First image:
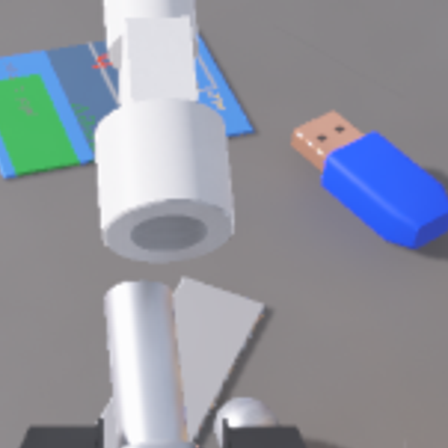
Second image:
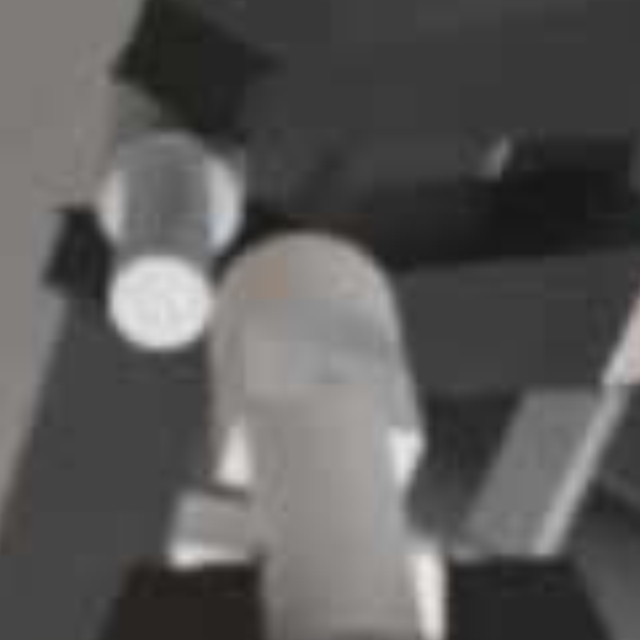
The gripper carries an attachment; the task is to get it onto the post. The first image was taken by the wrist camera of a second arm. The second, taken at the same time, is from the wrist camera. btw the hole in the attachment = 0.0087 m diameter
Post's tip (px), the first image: (138, 297)
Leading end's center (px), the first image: (168, 233)
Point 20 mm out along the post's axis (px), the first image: (124, 151)
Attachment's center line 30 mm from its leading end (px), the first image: (149, 5)
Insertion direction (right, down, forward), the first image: [0.09, 0.93, -0.36]
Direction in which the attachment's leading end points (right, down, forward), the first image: [0.07, 0.95, -0.32]
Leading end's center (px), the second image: (302, 318)
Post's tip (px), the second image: (160, 302)
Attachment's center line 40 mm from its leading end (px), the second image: (335, 575)
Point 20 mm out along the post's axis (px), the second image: (150, 417)
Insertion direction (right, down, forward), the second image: [-0.04, -0.51, 0.86]
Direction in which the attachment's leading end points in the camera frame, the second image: [-0.08, -0.50, 0.86]
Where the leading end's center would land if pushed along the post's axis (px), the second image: (301, 307)
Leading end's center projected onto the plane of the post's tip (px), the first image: (170, 249)
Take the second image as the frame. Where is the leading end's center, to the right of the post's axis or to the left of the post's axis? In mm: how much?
Right, 11.4 mm
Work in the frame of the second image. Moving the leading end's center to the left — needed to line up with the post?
Yes
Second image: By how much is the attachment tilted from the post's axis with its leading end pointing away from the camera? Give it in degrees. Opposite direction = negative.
0
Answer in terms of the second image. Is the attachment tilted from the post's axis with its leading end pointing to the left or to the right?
Left
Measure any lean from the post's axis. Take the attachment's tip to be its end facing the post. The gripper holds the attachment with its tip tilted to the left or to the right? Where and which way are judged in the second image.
The tip is tilted to the left.
